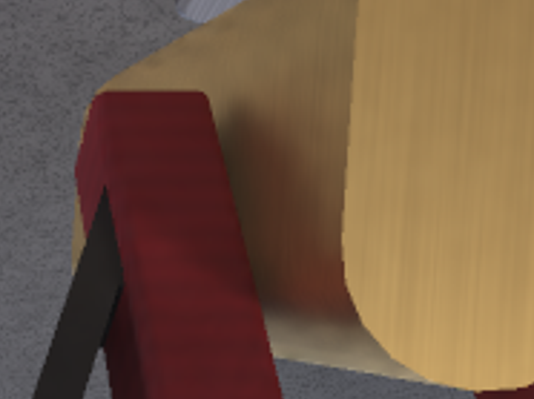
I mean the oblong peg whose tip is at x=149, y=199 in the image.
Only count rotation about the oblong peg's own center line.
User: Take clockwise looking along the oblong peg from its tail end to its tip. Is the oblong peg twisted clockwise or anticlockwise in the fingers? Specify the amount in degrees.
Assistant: 4 degrees clockwise
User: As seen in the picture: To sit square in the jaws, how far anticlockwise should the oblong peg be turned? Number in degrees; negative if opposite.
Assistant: 4
